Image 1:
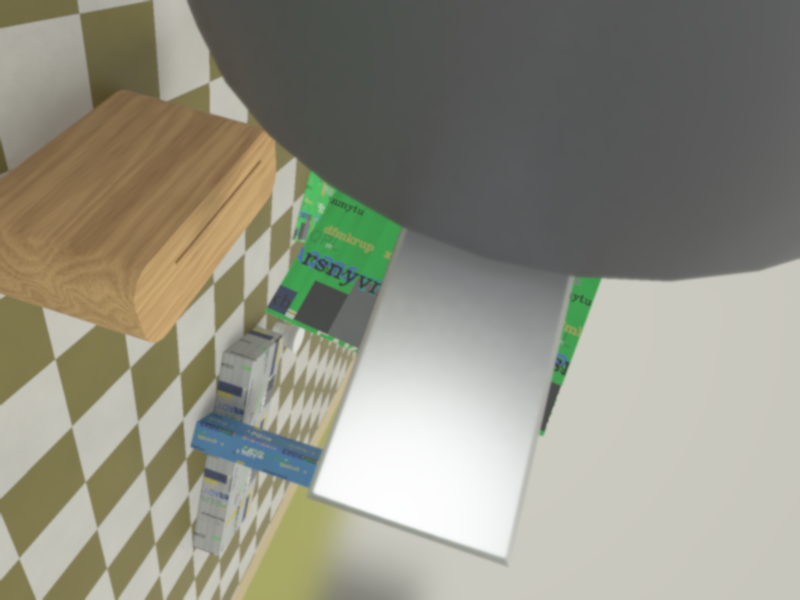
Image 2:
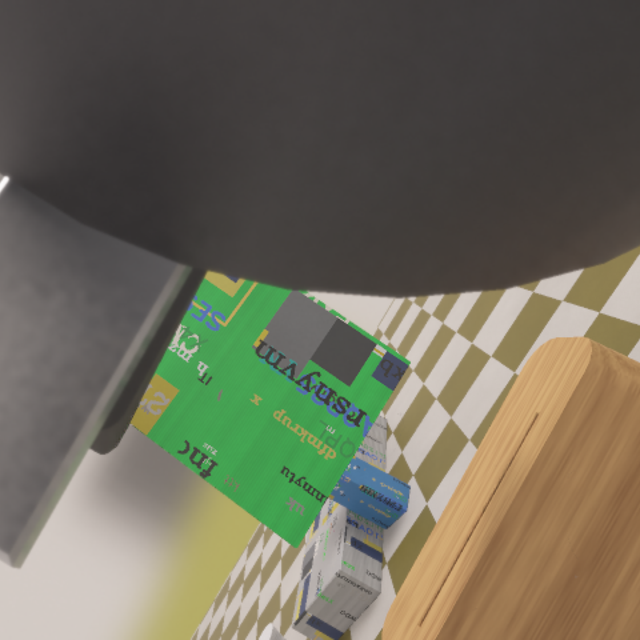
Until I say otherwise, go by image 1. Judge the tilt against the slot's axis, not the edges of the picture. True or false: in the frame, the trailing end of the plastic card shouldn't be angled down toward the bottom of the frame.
True

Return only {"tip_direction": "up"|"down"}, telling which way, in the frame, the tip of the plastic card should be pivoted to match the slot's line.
{"tip_direction": "down"}

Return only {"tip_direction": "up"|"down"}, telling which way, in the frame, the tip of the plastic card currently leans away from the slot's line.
{"tip_direction": "up"}

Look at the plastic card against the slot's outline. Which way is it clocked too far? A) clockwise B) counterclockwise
B

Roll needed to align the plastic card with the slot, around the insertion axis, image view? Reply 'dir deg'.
cw 21

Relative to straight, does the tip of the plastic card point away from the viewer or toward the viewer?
away

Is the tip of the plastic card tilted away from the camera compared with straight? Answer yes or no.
yes

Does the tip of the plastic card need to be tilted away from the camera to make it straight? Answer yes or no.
no

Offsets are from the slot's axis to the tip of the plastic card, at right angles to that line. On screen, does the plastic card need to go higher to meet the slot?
Yes

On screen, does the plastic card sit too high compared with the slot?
No
